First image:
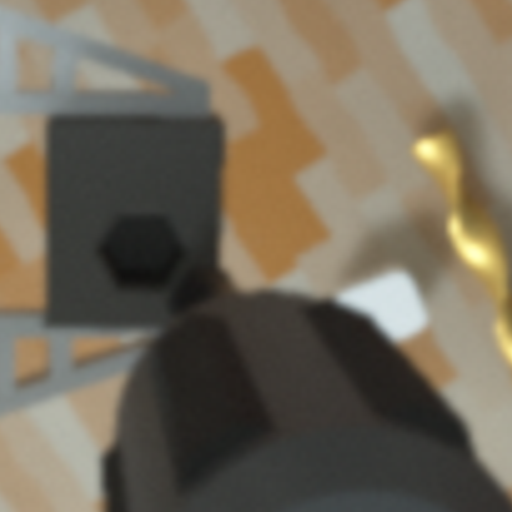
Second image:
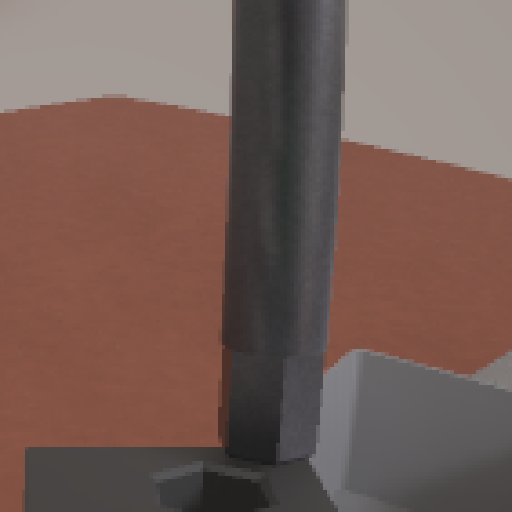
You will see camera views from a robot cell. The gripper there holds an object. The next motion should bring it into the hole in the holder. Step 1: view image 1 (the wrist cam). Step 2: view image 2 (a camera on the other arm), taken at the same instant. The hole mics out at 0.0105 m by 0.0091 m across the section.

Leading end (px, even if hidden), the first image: (205, 301)
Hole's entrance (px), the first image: (143, 251)
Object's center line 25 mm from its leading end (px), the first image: (228, 353)
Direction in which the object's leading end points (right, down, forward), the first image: [-0.06, -0.27, 0.96]
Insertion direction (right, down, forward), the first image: [-0.02, -0.26, 0.96]
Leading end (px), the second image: (265, 449)
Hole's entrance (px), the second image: (213, 489)
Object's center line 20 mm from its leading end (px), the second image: (280, 231)
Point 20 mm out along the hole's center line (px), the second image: (227, 255)
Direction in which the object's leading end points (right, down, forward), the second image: [-0.01, 0.94, 0.33]
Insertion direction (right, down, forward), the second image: [0.00, 0.93, 0.37]
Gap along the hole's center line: 0.0 cm
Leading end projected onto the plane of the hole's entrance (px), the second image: (264, 452)
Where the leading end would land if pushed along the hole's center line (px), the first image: (205, 300)
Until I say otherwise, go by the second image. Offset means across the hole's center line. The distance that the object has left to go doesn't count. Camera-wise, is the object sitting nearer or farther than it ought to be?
farther
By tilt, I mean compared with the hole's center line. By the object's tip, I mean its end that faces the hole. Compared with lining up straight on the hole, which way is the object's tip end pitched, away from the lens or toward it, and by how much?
Toward the lens, 2°
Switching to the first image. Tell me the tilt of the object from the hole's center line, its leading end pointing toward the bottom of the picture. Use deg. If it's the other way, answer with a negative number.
-1
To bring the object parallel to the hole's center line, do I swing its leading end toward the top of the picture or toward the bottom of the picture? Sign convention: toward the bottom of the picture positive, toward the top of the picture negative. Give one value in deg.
+1
